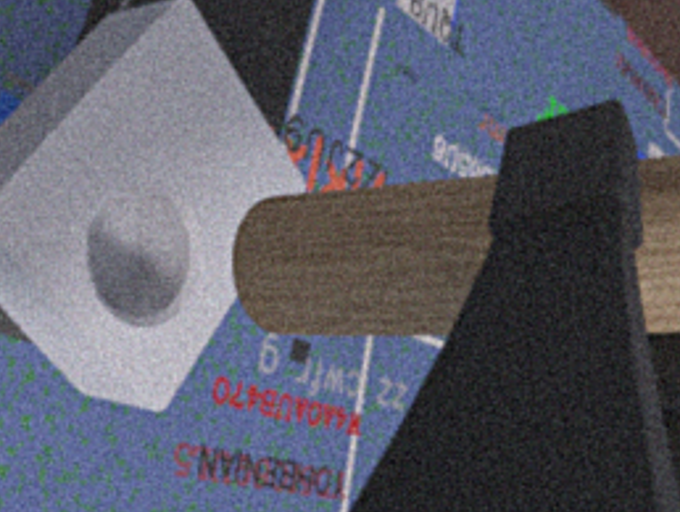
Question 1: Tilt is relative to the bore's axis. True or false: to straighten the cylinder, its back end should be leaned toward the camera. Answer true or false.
true

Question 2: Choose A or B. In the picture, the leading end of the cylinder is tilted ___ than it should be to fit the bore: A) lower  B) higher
A

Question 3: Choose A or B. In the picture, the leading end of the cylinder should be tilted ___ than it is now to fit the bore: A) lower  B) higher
B

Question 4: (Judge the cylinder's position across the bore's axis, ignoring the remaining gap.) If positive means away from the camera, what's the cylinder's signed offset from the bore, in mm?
-6.3 mm

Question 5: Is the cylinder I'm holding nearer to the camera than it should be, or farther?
It's nearer than it should be.

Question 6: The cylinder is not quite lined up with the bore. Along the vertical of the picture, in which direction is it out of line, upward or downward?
Downward
